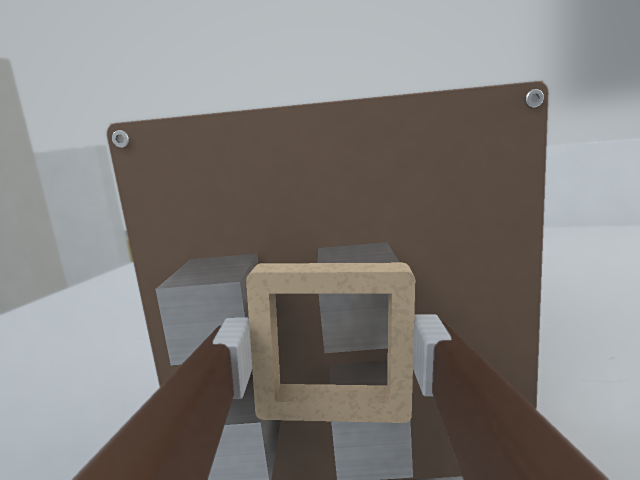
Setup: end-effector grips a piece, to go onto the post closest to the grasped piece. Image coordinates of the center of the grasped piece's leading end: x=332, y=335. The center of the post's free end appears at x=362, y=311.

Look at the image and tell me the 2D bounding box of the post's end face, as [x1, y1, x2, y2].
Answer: [316, 267, 407, 353]

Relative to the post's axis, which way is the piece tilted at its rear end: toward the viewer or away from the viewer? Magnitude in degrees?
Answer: Toward, 1°

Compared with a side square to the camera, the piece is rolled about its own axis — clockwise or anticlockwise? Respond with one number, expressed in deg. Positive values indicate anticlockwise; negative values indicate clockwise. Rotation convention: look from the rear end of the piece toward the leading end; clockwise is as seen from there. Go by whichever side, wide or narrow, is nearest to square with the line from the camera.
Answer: +6

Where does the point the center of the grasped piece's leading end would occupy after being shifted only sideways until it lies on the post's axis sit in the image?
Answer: x=365, y=323

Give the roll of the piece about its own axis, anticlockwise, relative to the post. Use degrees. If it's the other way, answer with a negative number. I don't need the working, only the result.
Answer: -4

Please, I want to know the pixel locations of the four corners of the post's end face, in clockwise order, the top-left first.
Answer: x=316, y=275, x=403, y=267, x=407, y=346, x=324, y=353

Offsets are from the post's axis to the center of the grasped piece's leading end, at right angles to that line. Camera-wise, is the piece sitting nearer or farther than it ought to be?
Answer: farther

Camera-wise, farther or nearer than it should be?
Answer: Farther

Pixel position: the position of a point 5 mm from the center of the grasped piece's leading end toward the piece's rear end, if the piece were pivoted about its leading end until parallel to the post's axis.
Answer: x=332, y=344

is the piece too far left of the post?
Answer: yes

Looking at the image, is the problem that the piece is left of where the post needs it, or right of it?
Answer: It's left of it.

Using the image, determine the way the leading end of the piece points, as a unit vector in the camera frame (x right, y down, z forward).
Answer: [0.07, -0.22, 0.97]

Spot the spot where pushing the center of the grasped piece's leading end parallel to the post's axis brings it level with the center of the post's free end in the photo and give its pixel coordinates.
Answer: x=331, y=323

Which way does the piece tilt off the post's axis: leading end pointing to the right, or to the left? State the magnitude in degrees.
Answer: Right, 3°

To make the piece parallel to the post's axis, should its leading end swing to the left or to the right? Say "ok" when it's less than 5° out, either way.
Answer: ok
